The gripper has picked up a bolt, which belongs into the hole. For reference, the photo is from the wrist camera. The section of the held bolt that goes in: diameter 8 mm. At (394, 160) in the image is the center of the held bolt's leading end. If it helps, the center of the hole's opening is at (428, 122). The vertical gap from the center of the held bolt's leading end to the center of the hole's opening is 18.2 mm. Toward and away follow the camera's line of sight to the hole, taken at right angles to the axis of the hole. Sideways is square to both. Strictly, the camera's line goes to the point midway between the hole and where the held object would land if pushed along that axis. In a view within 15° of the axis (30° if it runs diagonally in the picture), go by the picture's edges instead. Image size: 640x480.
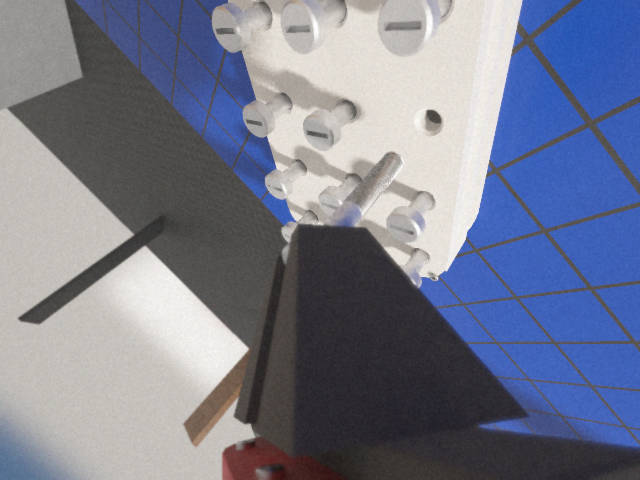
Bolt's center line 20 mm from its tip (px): (366, 193)
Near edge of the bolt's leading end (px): (400, 154)
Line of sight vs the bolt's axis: 41.3°
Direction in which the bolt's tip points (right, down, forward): [0.57, -0.65, 0.50]
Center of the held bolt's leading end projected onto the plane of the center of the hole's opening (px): (416, 136)
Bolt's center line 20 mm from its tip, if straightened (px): (364, 192)

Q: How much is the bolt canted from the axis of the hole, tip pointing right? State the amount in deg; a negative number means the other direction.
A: -2.2

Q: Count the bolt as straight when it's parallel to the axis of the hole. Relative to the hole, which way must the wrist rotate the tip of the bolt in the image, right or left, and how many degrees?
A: Right, 2.2 degrees

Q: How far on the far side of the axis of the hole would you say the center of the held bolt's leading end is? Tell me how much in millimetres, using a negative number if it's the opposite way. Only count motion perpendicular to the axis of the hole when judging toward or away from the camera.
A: 7.6

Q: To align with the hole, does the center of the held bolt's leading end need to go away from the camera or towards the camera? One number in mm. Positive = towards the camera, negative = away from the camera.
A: 7.6
